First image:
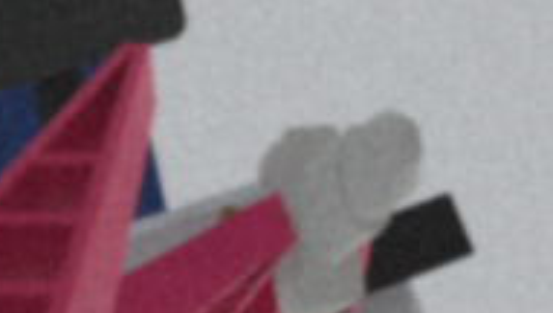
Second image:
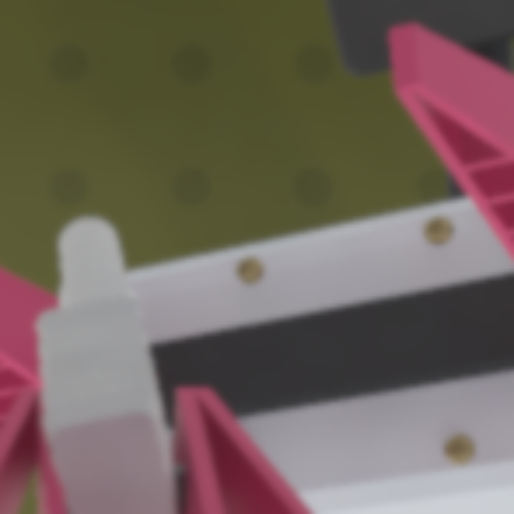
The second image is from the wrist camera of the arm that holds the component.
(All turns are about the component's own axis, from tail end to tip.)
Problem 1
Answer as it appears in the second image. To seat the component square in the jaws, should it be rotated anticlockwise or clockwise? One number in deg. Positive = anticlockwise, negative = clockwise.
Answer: -13
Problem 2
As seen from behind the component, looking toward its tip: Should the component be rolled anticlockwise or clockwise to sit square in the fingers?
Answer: Clockwise
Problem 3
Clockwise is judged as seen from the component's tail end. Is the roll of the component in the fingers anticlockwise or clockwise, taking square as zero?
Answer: Anticlockwise
